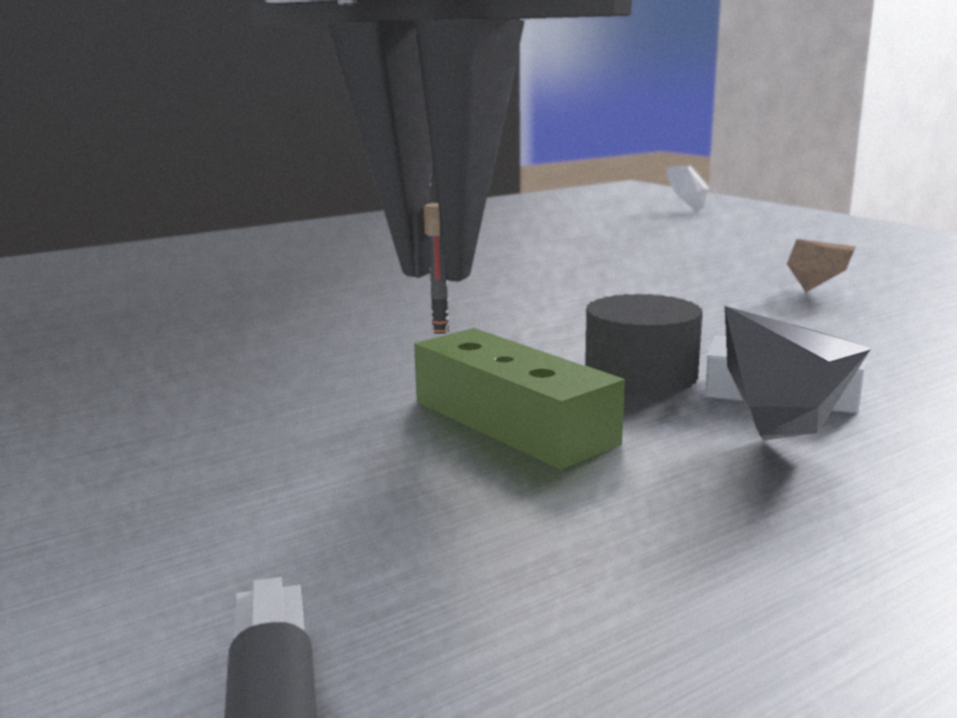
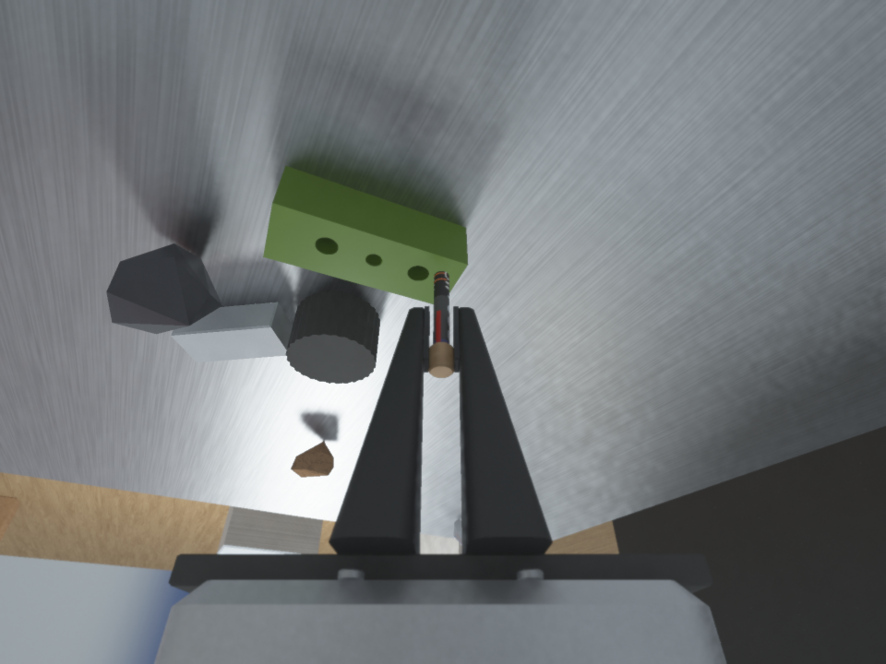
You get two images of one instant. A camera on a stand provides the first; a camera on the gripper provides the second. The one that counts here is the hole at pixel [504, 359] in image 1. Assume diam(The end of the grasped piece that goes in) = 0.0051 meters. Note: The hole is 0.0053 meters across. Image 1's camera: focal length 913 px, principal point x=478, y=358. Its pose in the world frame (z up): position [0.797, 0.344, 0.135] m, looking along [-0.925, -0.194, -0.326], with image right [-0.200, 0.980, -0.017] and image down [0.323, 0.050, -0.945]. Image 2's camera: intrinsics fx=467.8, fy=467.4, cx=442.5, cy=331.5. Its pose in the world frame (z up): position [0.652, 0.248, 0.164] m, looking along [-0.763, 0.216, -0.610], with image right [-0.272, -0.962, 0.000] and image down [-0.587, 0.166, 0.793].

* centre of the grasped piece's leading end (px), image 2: x=441, y=276
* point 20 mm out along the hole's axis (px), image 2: x=368, y=305

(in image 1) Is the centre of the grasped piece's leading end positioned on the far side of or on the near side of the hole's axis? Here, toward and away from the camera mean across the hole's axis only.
far side

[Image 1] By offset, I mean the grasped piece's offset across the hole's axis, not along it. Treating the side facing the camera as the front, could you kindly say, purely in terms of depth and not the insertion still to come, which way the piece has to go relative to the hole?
Toward the front
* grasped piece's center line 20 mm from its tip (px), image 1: x=438, y=266
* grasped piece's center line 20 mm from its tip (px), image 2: x=441, y=323
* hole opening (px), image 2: x=373, y=260
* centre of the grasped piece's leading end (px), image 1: x=440, y=331
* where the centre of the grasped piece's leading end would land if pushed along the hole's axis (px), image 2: x=441, y=266
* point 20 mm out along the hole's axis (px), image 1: x=503, y=291
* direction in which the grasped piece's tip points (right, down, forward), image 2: [0.00, -0.79, 0.61]
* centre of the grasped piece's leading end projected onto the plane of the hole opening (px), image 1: x=441, y=346

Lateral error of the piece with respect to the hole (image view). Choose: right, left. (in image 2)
Right

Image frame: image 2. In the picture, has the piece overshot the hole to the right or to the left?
It has overshot to the right.
